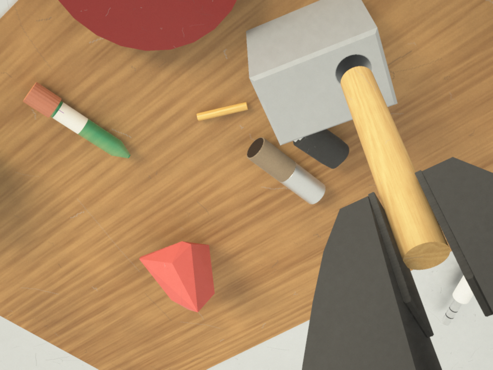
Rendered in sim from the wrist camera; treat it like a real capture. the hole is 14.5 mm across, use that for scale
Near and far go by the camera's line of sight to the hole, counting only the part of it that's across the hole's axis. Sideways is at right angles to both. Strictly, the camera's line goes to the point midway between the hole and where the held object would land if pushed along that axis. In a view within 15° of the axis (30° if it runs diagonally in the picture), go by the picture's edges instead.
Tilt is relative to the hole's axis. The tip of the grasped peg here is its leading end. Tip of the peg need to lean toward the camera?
No
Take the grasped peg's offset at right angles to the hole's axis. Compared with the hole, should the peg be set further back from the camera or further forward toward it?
Further back
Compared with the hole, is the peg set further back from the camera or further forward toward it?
Further forward
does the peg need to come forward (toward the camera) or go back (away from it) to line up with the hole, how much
back, 10.9 mm
